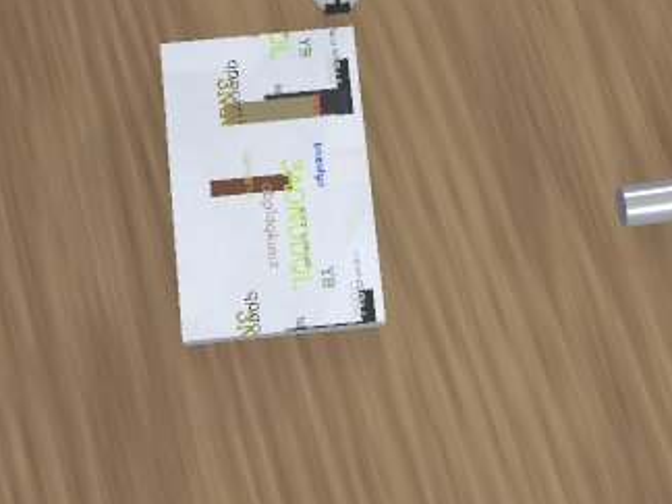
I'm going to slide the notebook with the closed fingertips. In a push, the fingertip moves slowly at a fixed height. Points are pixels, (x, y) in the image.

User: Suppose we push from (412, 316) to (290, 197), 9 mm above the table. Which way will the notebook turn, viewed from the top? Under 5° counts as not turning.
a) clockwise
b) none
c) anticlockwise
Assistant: a
